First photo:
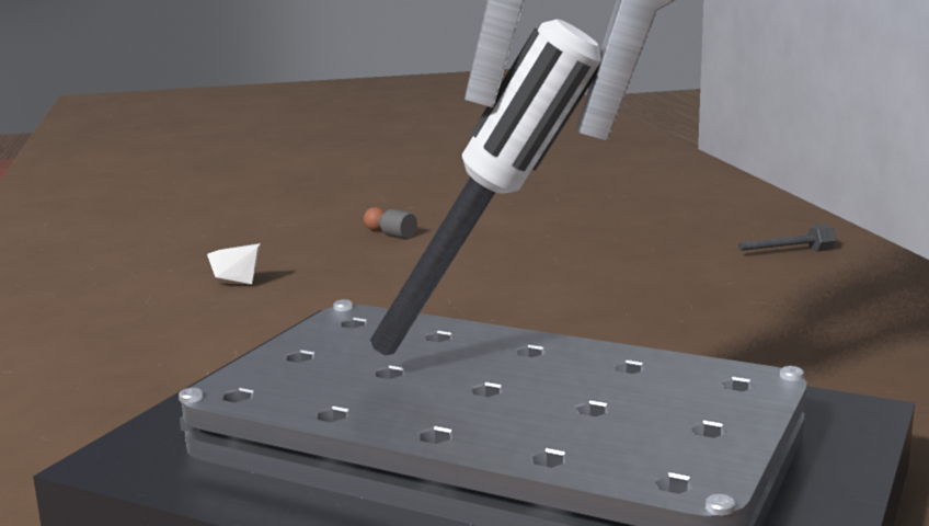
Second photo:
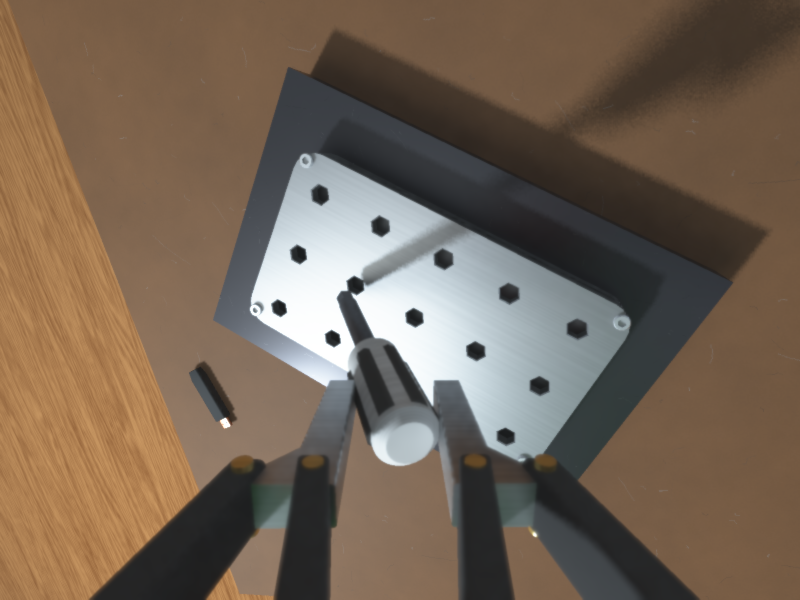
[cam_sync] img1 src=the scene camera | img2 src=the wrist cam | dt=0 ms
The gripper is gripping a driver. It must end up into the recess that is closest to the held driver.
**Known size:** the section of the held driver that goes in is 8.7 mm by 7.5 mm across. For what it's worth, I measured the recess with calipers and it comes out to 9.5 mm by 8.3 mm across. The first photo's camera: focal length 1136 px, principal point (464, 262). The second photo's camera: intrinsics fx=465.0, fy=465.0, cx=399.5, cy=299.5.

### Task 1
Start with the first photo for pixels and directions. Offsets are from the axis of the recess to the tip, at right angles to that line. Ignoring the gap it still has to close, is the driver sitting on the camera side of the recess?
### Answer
Yes
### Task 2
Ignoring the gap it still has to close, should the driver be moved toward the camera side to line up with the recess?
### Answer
No
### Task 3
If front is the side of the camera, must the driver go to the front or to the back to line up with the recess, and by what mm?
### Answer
To the back, 3.4 mm.
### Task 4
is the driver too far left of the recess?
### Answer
yes
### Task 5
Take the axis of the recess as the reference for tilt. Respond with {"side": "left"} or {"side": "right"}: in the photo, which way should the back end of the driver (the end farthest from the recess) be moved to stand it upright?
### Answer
{"side": "left"}
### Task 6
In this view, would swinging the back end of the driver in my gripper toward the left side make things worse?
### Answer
No
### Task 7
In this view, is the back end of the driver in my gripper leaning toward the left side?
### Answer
No
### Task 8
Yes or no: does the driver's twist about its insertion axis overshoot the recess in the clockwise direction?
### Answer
No
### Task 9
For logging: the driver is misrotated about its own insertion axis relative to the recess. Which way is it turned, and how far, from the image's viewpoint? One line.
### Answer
counterclockwise 19.7 degrees
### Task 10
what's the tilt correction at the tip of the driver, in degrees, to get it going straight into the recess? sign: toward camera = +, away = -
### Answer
+9.1°
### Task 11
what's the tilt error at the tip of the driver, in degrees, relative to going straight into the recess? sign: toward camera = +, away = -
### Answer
-9.1°
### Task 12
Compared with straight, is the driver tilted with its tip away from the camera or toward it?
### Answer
It's tilted with its tip away from the camera.
